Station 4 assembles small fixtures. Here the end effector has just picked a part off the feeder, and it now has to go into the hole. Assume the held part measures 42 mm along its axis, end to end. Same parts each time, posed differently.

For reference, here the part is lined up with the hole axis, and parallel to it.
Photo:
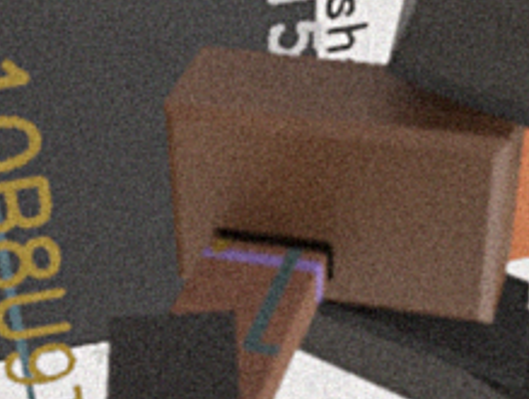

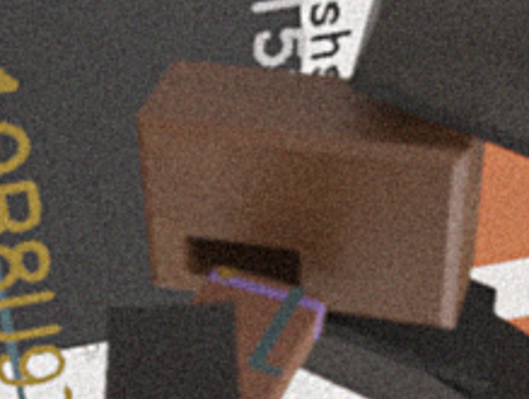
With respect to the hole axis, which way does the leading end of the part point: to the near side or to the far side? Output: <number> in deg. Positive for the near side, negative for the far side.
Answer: -7.9
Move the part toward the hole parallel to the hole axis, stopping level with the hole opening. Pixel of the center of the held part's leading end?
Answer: [278, 277]
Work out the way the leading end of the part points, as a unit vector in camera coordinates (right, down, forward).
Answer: [0.34, -0.55, 0.76]
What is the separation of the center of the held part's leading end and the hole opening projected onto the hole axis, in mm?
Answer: 4.5 mm

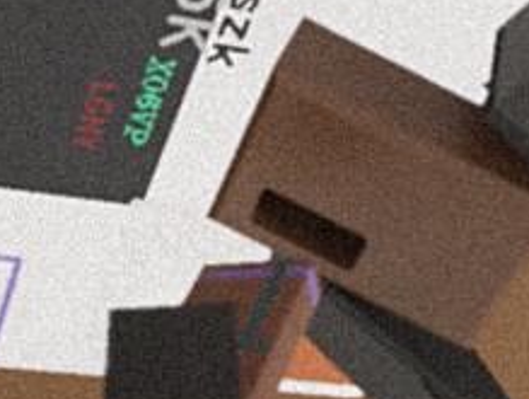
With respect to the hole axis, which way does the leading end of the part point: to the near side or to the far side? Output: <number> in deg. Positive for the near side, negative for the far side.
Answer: -2.4
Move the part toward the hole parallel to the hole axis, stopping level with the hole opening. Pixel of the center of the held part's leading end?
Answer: [293, 214]
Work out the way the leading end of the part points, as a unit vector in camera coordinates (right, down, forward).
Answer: [0.31, -0.62, 0.72]
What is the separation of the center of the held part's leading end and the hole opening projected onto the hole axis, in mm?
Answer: 15.2 mm

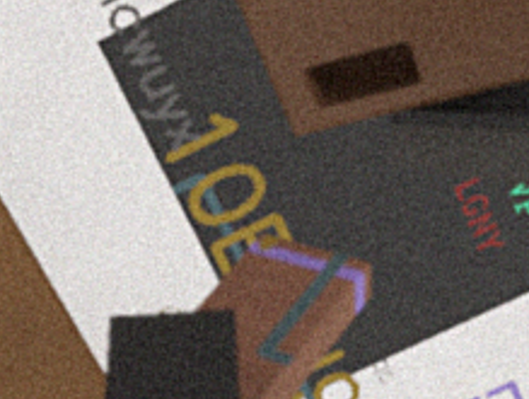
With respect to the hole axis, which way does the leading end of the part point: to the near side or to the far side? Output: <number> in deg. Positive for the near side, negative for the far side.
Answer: +5.8
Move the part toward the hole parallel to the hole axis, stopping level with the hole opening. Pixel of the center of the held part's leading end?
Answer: [384, 135]
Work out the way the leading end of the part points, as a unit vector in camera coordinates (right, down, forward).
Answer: [0.52, -0.64, 0.56]
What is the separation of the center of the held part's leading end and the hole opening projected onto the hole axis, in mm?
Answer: 30.9 mm

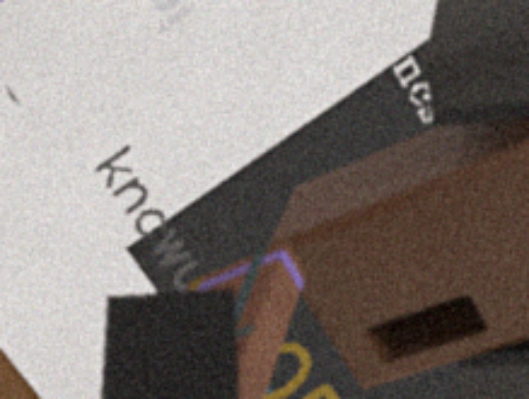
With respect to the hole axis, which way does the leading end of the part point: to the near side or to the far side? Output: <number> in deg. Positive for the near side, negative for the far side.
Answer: -4.5
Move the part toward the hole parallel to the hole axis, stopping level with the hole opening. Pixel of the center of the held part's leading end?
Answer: [260, 248]
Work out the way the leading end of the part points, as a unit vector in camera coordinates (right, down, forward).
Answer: [0.25, -0.62, 0.75]
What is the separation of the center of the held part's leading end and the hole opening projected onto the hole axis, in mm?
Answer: 7.0 mm

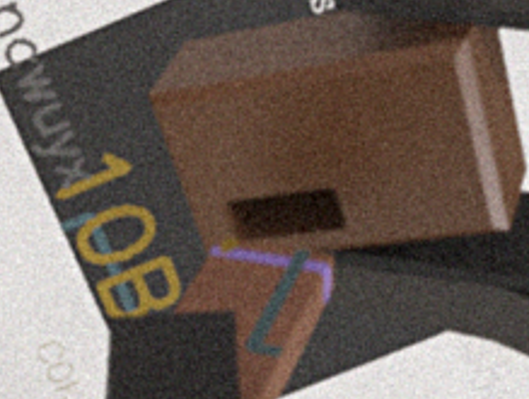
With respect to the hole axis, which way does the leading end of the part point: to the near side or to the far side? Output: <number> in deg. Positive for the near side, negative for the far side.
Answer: +1.2
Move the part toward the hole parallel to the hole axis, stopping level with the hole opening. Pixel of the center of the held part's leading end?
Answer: [297, 218]
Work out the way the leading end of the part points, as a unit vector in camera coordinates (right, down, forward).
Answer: [0.37, -0.66, 0.65]
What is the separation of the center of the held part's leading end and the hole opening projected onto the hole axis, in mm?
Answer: 9.9 mm

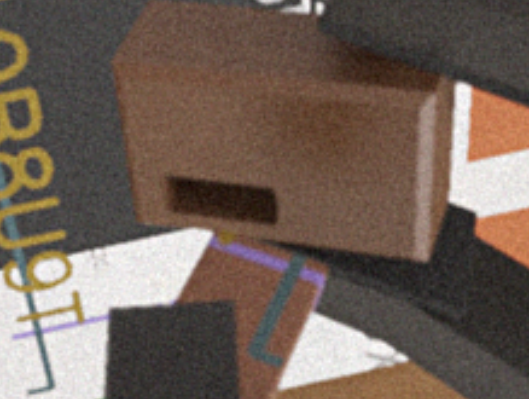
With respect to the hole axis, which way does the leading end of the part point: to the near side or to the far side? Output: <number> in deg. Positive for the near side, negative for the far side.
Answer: -5.0
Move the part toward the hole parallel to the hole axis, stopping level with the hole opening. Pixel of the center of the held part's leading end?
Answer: [294, 202]
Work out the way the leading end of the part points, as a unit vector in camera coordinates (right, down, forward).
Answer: [0.33, -0.66, 0.67]
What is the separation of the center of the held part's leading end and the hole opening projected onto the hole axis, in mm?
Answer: 11.9 mm

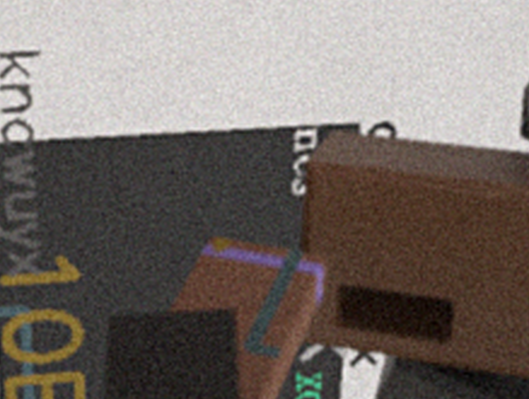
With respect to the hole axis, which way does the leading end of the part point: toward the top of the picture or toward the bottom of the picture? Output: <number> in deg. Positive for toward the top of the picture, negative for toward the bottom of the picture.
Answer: +14.5
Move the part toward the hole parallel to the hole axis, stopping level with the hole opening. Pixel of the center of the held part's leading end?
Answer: [293, 231]
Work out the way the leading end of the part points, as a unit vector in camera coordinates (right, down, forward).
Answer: [0.33, -0.66, 0.67]
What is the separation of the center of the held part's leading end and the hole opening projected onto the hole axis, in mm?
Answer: 12.1 mm
